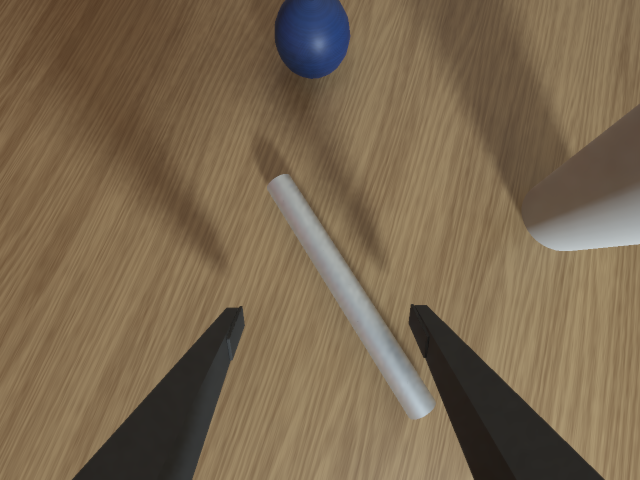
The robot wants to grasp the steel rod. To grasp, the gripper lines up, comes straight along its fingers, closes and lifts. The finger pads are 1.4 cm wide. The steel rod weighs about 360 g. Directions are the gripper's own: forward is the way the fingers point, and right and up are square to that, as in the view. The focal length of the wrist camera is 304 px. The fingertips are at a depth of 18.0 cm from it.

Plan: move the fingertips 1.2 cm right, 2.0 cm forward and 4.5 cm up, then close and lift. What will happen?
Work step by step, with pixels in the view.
Open fingertips: (263, 232) and (427, 230)
Their height above the table: 3.1 cm
Way in: clear.
Between the pads: nothing. They close 1.0 cm short of it.
Answer: The fingers miss it, and close on air.
